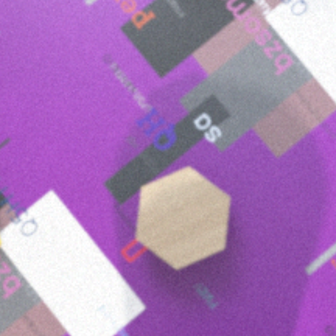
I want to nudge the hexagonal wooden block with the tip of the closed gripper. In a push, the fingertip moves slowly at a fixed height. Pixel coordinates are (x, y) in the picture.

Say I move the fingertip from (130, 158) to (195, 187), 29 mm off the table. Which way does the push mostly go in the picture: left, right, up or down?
right

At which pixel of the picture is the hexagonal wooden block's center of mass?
(184, 217)

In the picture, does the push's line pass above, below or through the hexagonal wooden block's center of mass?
Above it

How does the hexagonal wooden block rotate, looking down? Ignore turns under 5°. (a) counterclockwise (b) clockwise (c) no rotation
b
